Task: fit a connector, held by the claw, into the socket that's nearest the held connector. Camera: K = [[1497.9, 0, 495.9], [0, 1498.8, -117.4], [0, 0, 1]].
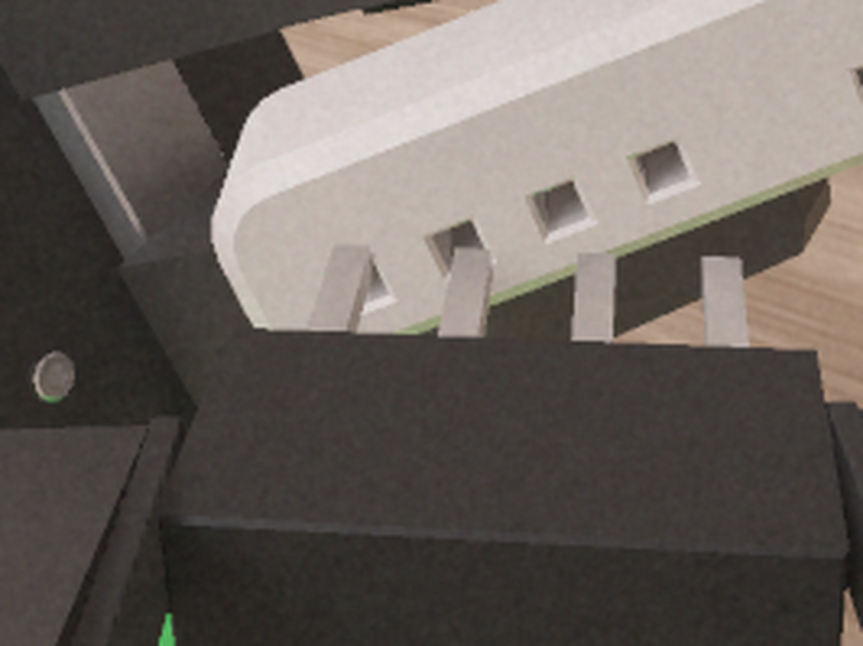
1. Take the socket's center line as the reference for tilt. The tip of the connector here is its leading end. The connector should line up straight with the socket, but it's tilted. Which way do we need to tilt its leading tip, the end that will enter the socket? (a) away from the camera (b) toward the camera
a
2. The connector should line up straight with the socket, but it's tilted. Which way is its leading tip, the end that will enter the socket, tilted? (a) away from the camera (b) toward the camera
b
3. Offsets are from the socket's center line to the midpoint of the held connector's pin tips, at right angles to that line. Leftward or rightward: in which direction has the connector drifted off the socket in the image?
Rightward
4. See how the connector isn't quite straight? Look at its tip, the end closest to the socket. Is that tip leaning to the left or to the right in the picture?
Right
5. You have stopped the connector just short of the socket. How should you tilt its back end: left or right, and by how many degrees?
Right, 7°
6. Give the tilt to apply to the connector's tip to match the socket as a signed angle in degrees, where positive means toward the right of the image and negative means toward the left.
-7°
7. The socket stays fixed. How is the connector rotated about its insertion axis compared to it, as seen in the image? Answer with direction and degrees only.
clockwise 21 degrees
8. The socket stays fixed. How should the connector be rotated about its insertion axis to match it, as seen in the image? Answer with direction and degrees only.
counterclockwise 21 degrees
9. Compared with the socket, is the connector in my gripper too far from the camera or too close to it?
It's too close to the camera.
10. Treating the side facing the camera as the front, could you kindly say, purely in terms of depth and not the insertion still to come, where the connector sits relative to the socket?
In front of it
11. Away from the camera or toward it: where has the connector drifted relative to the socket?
Toward it
